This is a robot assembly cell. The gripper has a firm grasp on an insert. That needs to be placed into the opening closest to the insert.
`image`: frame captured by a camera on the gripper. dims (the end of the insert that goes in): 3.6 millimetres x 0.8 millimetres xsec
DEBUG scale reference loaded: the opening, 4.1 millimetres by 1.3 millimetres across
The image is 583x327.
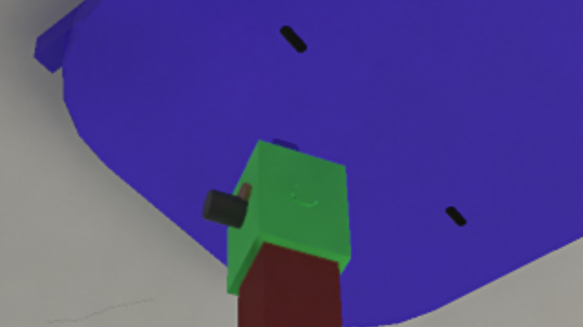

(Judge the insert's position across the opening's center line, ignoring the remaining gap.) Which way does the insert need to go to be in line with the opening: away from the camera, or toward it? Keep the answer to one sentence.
It needs to go toward the camera.

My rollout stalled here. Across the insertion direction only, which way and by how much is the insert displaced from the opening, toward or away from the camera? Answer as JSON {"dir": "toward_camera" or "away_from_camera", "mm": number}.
{"dir": "away_from_camera", "mm": 5.5}

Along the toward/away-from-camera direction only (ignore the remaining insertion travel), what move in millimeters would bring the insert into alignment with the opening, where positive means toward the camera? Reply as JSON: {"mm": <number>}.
{"mm": 5.5}

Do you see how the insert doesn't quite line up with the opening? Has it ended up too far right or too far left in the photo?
It's ended up too far left.

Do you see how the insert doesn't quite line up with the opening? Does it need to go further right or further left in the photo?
It needs to go further right.

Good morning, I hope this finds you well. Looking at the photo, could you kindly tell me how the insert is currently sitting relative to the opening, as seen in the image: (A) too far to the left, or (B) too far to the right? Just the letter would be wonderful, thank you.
A

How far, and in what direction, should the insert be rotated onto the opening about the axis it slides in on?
30.0 degrees clockwise
